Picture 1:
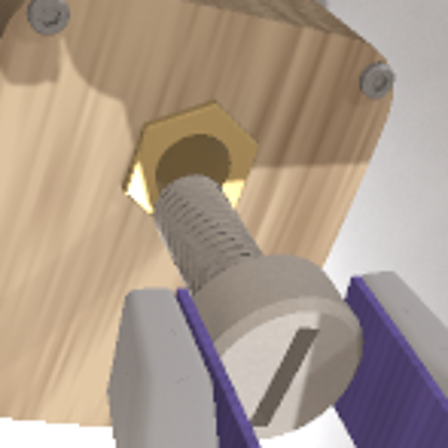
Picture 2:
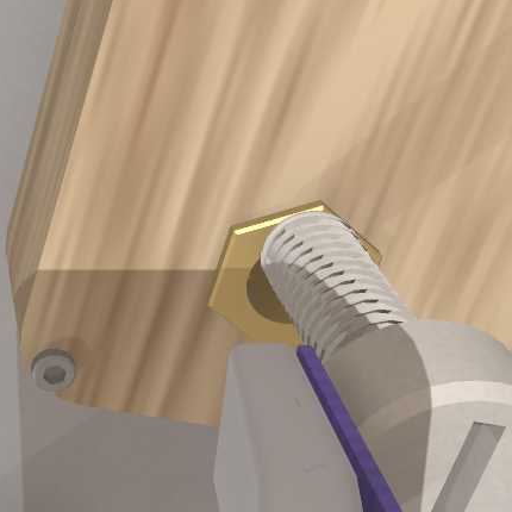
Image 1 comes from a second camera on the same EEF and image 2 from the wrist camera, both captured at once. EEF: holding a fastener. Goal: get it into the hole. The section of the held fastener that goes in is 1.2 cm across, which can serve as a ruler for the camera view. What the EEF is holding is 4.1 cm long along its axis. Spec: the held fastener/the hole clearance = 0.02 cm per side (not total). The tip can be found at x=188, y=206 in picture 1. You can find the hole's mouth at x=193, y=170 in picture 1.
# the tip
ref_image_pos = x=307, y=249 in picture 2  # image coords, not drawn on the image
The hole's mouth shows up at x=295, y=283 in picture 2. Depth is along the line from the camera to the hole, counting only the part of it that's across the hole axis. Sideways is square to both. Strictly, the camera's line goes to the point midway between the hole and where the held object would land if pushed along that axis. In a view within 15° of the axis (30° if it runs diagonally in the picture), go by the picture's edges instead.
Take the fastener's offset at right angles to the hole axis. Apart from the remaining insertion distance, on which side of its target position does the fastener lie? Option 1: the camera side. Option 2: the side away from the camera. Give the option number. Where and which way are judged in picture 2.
1

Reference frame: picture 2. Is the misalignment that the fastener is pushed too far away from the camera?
No

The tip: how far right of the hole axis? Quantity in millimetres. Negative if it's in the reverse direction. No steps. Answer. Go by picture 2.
3.3

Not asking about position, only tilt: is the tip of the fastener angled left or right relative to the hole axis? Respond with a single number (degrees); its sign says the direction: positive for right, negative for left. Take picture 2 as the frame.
0

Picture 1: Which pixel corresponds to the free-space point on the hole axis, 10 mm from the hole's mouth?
x=214, y=204

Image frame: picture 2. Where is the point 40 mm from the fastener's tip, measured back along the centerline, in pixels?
x=453, y=485

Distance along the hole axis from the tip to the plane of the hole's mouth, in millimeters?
1.2 mm

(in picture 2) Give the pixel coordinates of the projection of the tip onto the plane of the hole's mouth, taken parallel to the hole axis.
x=304, y=244

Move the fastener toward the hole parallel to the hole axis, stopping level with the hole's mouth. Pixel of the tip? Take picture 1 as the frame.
x=185, y=202
